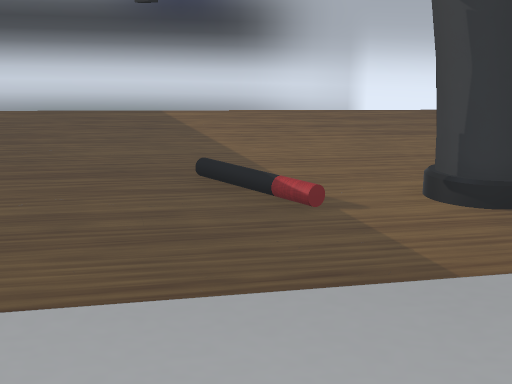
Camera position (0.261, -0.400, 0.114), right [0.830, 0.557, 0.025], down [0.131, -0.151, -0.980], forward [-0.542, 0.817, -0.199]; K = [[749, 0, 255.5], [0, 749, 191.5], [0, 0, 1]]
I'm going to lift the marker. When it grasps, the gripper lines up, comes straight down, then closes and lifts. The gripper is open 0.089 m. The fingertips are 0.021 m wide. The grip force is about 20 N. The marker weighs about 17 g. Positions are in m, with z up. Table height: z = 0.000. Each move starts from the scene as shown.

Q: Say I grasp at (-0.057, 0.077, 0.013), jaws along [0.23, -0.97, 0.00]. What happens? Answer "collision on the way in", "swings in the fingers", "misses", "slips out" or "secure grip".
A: slips out

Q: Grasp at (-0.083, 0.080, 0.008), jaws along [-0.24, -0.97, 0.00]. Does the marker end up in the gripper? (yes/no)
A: yes

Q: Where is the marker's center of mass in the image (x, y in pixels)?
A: (254, 180)
